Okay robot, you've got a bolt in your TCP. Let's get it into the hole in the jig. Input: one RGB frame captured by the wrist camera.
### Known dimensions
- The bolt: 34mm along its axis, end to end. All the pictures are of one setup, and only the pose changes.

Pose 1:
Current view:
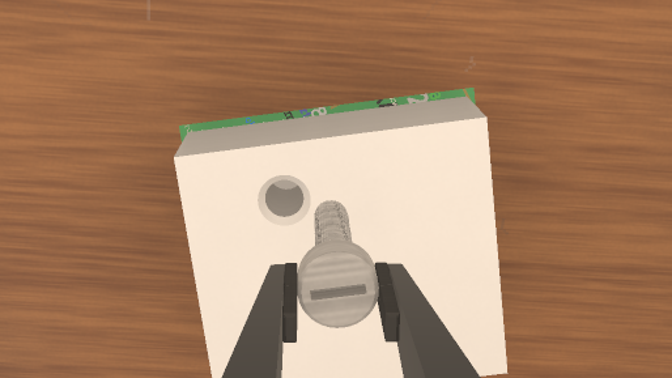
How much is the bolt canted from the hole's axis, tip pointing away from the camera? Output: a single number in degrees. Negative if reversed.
0
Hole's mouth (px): (284, 200)

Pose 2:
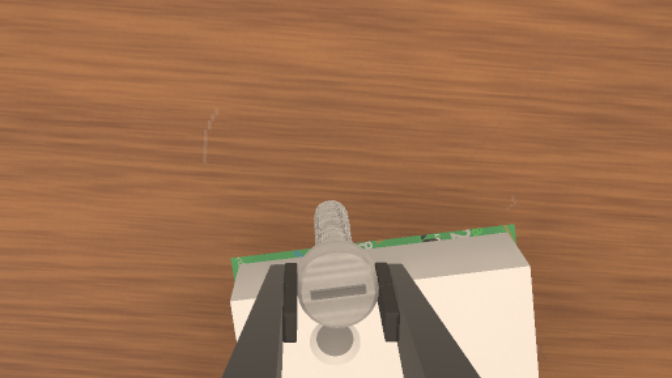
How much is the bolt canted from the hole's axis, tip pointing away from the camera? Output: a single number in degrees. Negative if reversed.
-1
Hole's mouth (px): (335, 342)

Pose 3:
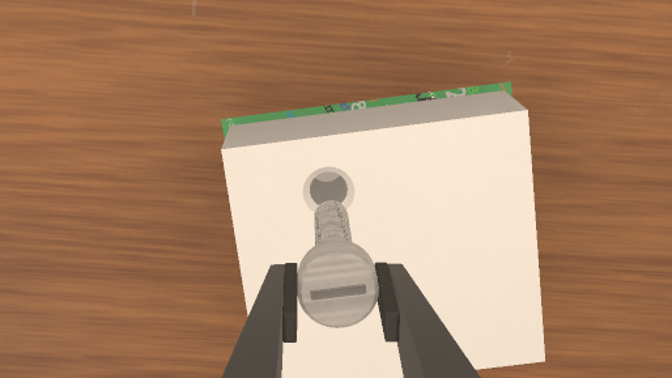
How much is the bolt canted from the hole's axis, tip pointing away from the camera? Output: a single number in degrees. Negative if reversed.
0
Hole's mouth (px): (328, 191)

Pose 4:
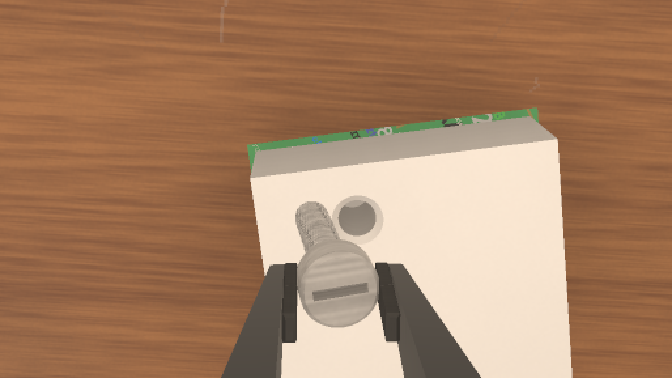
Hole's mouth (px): (357, 220)

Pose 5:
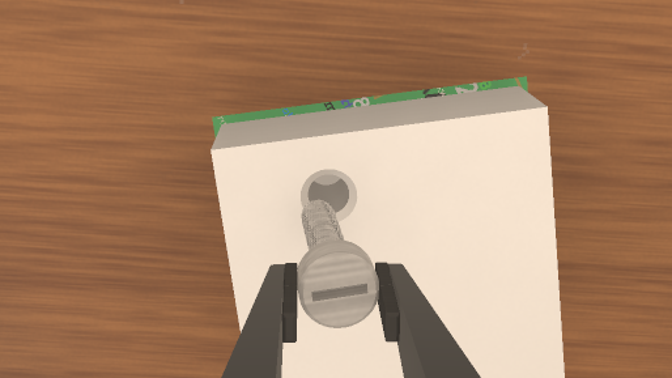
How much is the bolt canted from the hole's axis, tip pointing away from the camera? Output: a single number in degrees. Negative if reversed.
-1
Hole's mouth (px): (328, 196)
